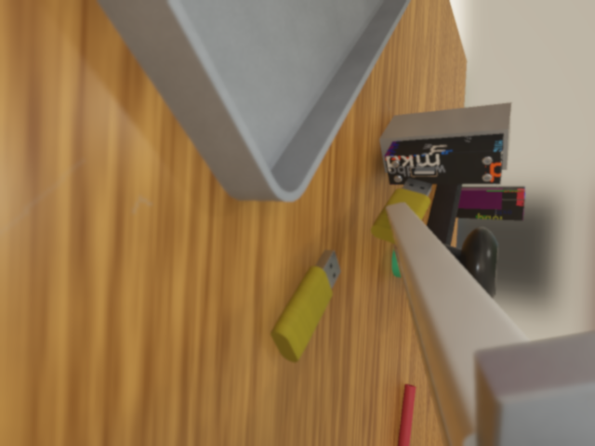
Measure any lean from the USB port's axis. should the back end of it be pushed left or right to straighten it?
right

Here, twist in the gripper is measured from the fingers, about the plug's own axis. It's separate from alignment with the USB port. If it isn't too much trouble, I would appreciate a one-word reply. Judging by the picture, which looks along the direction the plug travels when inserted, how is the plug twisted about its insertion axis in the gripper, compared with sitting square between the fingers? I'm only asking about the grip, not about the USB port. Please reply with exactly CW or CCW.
CW

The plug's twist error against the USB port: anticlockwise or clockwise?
The twist error is clockwise.

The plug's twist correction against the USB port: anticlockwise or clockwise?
The twist correction is anticlockwise.

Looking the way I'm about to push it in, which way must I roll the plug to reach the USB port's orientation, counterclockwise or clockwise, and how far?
Counterclockwise, 15°.

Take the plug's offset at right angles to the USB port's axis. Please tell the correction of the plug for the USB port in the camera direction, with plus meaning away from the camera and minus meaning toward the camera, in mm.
-3 mm

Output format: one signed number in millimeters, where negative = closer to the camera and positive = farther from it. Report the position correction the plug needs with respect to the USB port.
-3

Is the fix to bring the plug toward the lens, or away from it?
Toward the lens, 3 mm.
